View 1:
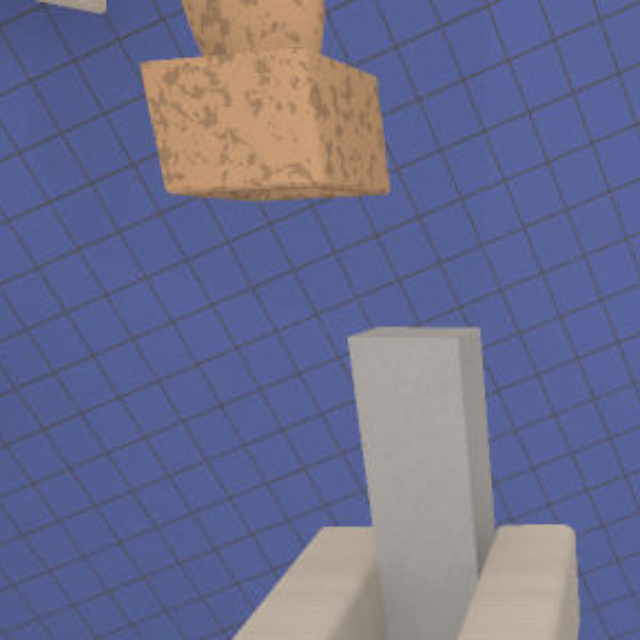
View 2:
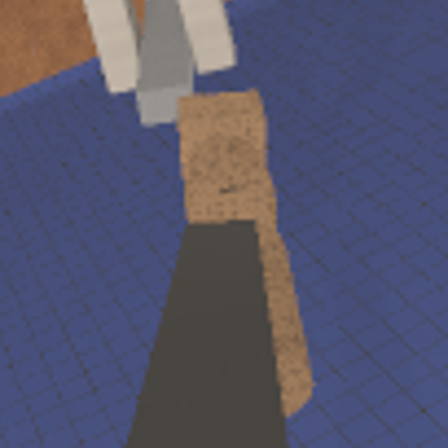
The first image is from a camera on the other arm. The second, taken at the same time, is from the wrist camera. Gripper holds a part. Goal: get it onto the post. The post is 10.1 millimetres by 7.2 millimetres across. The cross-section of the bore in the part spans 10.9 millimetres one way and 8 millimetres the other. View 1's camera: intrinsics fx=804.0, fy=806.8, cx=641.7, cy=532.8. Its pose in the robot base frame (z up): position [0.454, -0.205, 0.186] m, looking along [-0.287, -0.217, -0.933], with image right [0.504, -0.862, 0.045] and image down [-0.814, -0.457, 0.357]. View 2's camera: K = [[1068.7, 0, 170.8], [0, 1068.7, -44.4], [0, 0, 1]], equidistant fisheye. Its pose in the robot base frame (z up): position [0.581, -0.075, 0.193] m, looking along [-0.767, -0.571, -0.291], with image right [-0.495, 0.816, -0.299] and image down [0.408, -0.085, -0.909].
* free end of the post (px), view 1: (416, 332)
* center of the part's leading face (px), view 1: (284, 194)
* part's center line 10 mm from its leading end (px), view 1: (263, 64)
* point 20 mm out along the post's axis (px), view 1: (391, 88)
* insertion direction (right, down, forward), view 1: [0.00, 0.93, 0.37]
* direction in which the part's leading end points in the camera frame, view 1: [0.03, 0.94, 0.33]
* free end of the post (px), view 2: (165, 105)
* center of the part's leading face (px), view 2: (219, 121)
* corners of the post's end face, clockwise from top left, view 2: (135, 92), (188, 85), (194, 118), (142, 126)
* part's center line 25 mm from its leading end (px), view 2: (229, 195)
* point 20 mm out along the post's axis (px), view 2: (162, 154)
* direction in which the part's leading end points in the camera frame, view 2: [-0.02, -0.33, 0.94]
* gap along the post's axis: 0.012 m
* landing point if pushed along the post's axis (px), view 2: (218, 94)
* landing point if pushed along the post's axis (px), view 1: (305, 332)
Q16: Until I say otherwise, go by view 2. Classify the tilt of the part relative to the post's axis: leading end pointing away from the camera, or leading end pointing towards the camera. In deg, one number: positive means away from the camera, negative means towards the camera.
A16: -2
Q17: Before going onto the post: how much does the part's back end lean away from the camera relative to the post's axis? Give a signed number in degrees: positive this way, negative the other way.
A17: 2
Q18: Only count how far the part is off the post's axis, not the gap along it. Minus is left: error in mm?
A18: 10 mm
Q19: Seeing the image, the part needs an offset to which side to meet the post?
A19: The left
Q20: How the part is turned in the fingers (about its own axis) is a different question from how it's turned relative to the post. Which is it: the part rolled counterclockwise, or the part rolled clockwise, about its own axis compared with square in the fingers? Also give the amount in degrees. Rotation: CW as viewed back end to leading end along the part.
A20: clockwise, 1°
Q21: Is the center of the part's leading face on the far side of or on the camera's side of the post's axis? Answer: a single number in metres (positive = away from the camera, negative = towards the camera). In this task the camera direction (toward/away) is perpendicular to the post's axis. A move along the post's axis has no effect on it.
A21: -0.002
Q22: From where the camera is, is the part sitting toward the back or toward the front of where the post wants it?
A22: front
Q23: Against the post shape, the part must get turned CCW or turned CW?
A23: CCW
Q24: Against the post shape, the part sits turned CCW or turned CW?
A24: CW
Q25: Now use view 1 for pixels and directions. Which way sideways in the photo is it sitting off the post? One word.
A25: left
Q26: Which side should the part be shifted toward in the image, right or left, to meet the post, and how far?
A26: Right, 10 mm
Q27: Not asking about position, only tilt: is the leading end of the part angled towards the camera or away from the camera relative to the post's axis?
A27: towards
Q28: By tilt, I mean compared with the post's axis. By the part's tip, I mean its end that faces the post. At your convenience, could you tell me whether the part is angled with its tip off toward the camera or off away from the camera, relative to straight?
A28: Toward
